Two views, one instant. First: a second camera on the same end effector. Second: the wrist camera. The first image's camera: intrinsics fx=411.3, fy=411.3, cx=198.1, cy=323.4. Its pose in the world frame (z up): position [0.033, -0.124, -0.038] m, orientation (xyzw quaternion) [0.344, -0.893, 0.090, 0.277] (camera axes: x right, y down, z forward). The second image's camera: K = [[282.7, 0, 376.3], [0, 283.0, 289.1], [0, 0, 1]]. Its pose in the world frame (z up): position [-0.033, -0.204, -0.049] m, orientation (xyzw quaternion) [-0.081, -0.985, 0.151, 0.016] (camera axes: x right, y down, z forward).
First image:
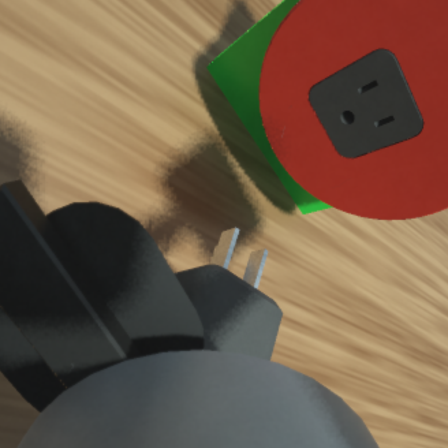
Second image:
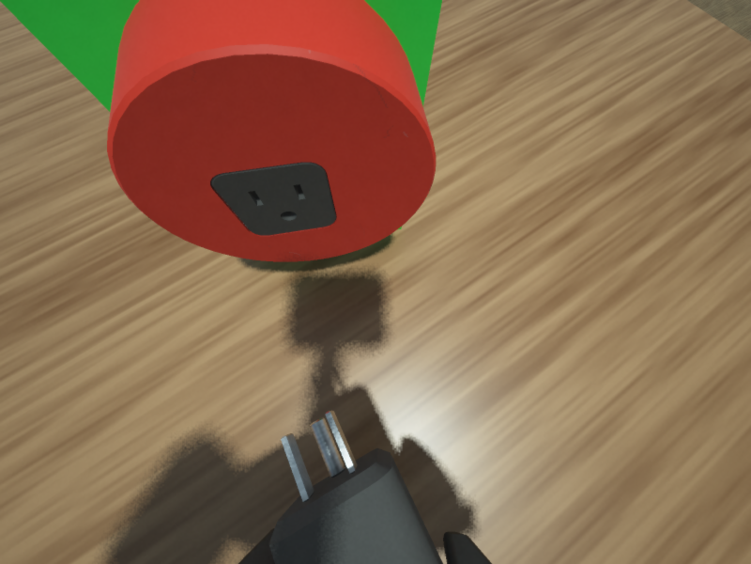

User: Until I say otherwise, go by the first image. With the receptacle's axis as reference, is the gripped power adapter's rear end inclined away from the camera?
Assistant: Yes

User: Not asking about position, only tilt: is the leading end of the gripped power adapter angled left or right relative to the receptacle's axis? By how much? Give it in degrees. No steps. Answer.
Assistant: Left, 18°

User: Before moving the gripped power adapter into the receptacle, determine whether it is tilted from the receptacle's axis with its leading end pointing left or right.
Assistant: Left

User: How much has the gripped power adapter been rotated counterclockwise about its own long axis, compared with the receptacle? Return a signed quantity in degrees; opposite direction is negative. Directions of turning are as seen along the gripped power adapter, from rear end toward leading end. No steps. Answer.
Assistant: 0

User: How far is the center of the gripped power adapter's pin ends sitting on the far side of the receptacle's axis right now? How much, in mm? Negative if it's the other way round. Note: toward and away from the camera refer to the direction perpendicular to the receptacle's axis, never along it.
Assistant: 13

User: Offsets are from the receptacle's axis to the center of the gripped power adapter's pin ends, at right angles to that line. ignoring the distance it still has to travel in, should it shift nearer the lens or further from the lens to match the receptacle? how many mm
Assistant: nearer the lens, 13 mm
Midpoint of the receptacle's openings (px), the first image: (362, 111)
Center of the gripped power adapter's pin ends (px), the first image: (234, 243)
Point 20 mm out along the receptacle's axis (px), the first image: (336, 146)
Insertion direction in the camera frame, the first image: [0.56, -0.75, 0.35]
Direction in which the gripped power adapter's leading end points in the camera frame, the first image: [0.30, -0.92, 0.26]
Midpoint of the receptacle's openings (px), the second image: (283, 205)
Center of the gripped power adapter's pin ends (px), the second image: (312, 421)
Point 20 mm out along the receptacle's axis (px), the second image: (288, 264)
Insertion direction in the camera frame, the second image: [-0.18, -0.94, 0.29]
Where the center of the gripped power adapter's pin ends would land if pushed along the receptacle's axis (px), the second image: (293, 229)
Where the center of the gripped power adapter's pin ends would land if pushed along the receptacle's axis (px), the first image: (326, 124)

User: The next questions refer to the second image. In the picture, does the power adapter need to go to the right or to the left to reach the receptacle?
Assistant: It needs to go to the left.

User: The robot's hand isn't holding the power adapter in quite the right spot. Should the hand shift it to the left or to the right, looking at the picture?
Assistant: It should shift it to the left.

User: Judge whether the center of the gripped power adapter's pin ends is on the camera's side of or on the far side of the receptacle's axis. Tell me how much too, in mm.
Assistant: Far side, 14 mm

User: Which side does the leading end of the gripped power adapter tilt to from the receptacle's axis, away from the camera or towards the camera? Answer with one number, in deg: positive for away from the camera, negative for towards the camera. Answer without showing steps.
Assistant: 9
